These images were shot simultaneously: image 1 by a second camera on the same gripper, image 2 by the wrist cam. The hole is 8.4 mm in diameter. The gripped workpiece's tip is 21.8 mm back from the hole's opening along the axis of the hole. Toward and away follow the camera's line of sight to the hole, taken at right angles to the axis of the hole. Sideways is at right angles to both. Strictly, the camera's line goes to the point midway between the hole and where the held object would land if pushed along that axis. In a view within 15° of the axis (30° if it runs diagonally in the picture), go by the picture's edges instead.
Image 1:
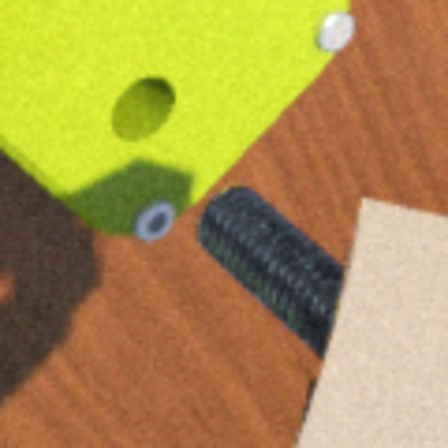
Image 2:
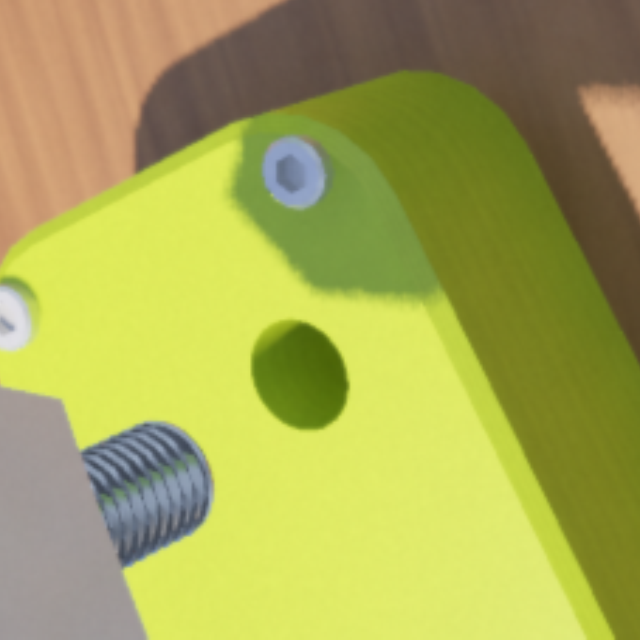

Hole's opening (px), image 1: [143, 109]
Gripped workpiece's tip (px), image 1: [225, 216]
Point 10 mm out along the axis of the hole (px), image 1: [190, 153]
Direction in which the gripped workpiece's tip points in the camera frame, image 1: [-0.64, -0.35, 0.68]
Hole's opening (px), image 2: [299, 375]
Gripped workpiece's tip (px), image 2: [168, 476]
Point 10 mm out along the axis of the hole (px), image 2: [225, 410]
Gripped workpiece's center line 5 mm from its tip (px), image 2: [123, 498]
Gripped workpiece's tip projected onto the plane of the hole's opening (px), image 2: [335, 393]
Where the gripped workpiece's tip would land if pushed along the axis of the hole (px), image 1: [119, 113]
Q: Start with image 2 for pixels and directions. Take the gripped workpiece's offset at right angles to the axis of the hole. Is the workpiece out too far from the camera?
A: No
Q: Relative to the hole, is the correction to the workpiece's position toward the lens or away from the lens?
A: Away from the lens
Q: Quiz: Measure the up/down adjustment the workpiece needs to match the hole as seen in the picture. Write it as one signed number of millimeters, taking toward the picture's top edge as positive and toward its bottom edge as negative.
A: +2.3 mm
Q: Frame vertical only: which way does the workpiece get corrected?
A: Toward the top
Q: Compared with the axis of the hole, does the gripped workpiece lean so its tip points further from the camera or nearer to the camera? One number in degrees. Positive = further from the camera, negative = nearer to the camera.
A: -2
